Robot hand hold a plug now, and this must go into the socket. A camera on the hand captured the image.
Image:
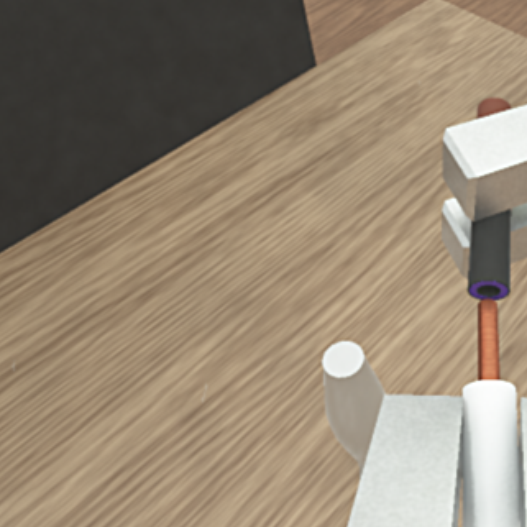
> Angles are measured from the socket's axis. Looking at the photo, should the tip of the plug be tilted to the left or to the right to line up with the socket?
To the right.
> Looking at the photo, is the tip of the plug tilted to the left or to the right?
To the left.
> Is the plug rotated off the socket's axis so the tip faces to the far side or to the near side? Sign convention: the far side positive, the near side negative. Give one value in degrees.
0
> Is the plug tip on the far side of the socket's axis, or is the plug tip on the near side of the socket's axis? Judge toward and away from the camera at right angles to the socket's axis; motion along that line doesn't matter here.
far side
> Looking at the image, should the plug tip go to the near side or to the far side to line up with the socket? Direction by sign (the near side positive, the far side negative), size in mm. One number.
4.0
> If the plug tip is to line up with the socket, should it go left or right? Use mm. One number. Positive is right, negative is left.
0.2
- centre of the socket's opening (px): [488, 290]
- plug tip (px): [487, 301]
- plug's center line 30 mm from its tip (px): [490, 459]
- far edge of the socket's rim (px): [488, 296]
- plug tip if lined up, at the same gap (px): [488, 291]
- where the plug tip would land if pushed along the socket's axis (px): [487, 300]
